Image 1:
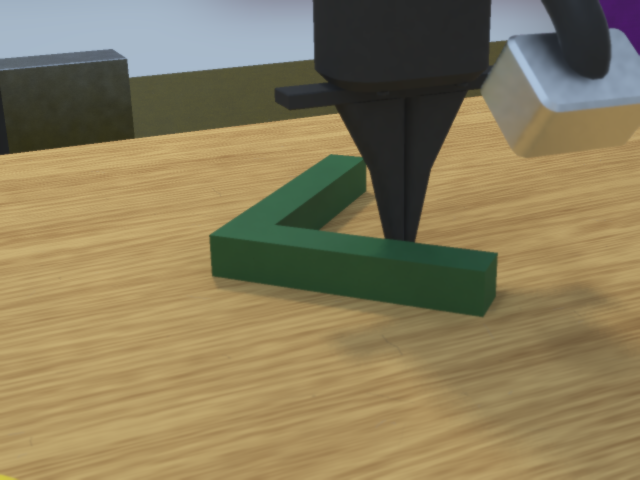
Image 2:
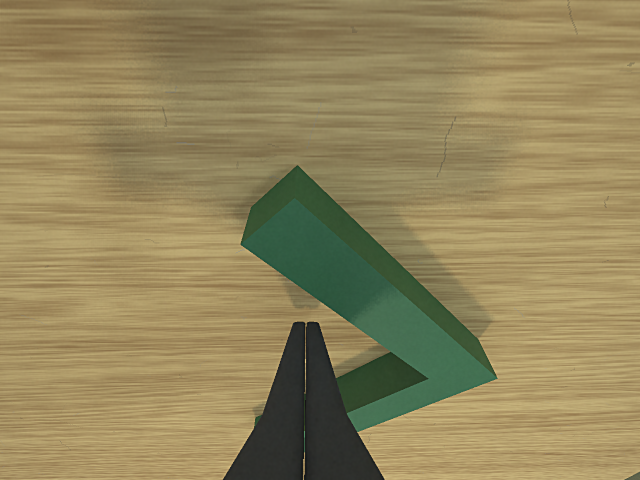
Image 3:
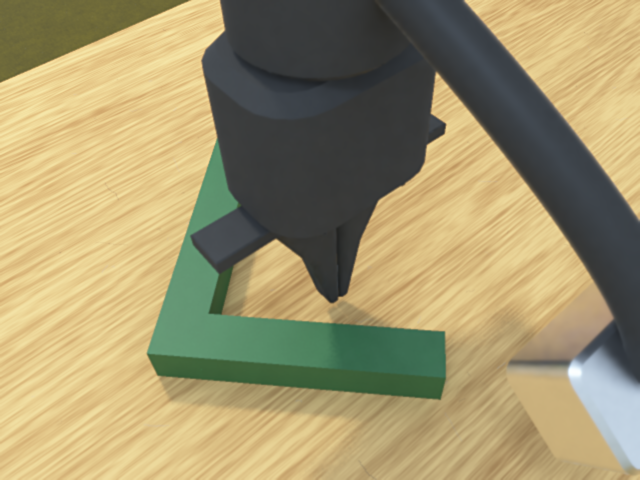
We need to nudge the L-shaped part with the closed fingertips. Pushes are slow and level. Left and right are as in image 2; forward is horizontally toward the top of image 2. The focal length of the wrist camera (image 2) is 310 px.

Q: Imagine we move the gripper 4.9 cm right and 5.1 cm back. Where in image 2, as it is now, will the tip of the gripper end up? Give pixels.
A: (410, 391)

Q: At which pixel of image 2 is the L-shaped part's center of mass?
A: (360, 364)

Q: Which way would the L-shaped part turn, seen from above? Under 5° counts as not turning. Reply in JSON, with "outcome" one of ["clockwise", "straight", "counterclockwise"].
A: {"outcome": "straight"}
